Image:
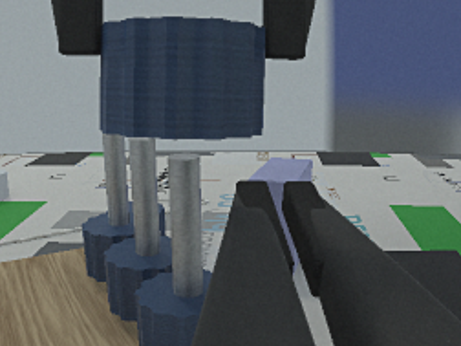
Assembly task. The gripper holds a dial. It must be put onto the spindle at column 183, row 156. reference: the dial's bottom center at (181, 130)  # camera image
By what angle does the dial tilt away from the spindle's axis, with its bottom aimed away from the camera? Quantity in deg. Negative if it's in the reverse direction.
-4.1
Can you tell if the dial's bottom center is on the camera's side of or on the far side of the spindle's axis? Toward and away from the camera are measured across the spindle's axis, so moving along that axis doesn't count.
Camera's side
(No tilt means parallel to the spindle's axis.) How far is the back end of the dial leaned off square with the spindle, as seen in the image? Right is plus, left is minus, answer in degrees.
3.2°
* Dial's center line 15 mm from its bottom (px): (182, 54)
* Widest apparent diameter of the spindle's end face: 32 px
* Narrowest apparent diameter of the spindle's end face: 7 px
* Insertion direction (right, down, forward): [0.04, 0.95, 0.30]
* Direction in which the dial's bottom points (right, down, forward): [-0.02, 0.97, 0.24]
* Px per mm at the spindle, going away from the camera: 0.8
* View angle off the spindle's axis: 77.8°
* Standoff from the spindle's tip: 13.2 mm
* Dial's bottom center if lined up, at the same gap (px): (182, 108)
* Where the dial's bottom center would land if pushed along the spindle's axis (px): (183, 195)
